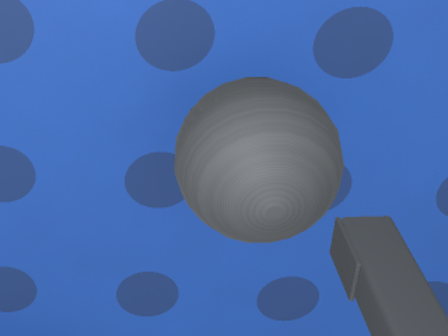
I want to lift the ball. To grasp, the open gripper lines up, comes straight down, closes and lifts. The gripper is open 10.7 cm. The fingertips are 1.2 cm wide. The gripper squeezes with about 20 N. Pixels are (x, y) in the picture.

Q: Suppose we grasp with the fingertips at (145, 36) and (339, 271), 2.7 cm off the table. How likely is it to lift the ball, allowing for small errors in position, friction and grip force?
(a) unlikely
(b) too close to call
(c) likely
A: c
